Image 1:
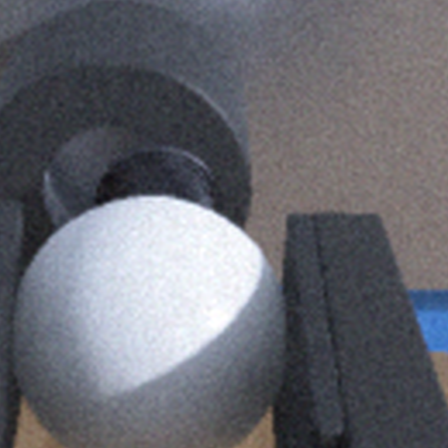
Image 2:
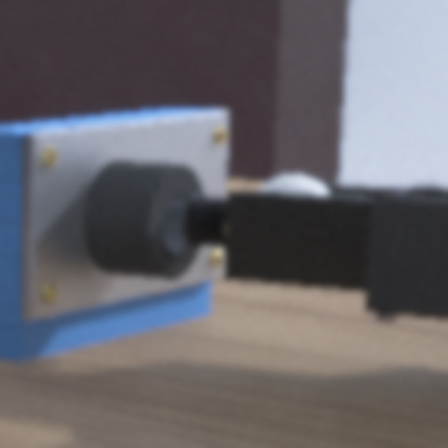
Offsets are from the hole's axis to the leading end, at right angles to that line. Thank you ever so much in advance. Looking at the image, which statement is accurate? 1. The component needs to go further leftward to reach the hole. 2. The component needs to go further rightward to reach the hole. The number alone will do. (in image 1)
1
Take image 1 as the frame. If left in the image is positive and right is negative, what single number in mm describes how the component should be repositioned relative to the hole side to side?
+4.2 mm
